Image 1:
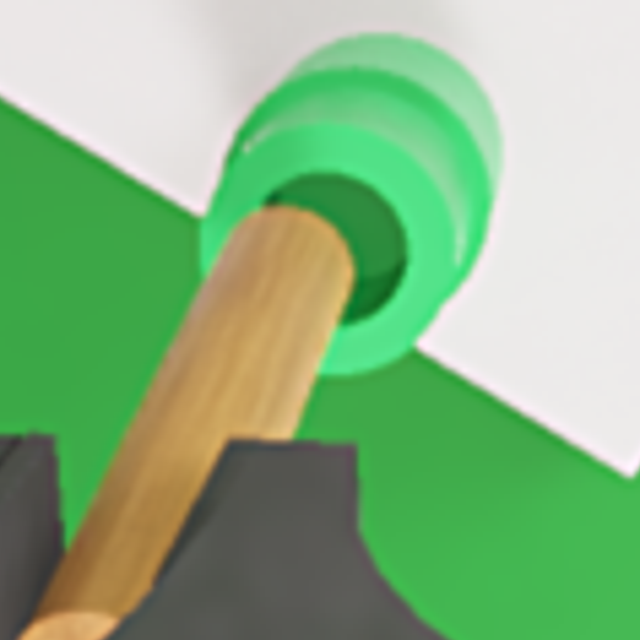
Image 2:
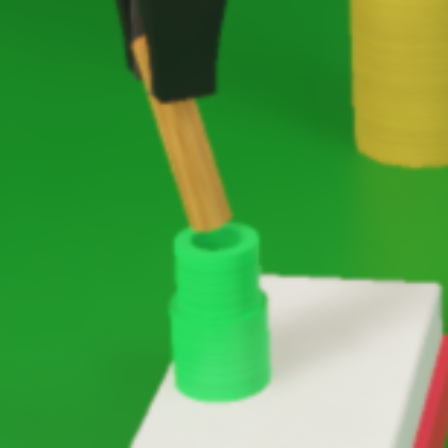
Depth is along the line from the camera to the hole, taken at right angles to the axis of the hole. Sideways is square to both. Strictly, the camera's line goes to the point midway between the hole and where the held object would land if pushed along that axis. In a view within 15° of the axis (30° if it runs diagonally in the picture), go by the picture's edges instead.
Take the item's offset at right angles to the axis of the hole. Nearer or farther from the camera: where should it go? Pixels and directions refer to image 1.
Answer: nearer

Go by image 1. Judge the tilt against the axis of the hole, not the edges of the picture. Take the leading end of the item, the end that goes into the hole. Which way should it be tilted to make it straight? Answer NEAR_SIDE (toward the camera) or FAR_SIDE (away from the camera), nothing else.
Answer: FAR_SIDE

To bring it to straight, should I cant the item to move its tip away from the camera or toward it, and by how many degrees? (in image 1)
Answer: Tip away from the camera, 14°

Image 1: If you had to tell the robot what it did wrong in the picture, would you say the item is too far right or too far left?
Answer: I'd say it's too far left.

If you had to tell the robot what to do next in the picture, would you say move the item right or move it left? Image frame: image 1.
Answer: I'd say move it right.
